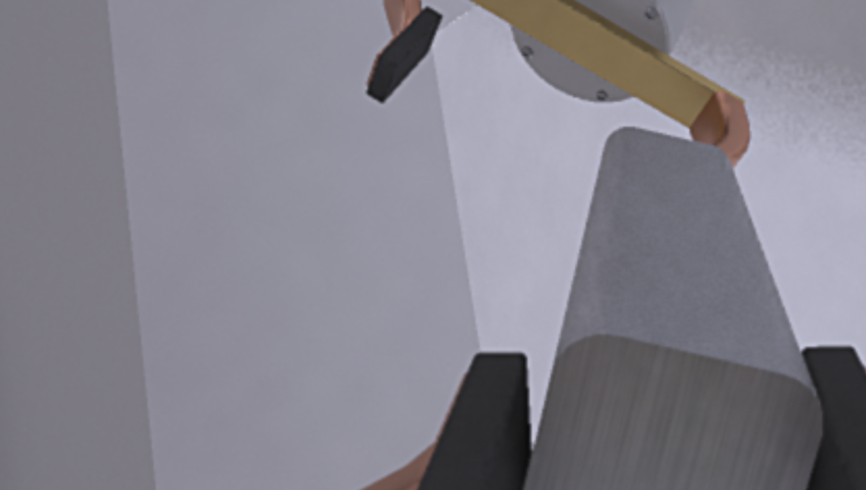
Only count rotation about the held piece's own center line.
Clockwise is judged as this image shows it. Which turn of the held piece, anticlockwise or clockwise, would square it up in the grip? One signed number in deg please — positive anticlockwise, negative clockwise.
15
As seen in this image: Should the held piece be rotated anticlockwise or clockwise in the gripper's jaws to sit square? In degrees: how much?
Anticlockwise, 15°
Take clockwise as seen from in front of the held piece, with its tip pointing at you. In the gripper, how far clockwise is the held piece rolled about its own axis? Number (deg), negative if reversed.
-15
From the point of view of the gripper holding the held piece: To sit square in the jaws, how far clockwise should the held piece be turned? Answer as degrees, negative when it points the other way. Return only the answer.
-15
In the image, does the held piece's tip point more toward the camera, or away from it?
Away
